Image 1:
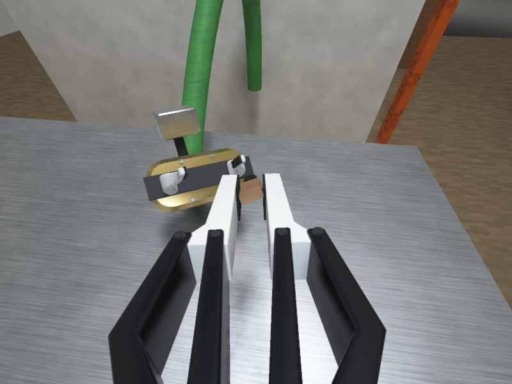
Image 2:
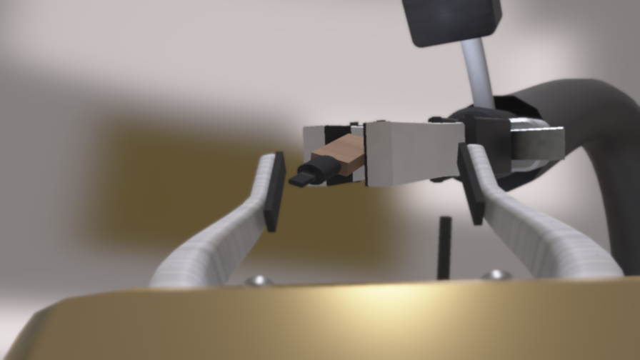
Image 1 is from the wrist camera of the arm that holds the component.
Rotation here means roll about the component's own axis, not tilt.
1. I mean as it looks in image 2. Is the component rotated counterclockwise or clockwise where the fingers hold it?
Clockwise
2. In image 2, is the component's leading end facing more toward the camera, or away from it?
Toward
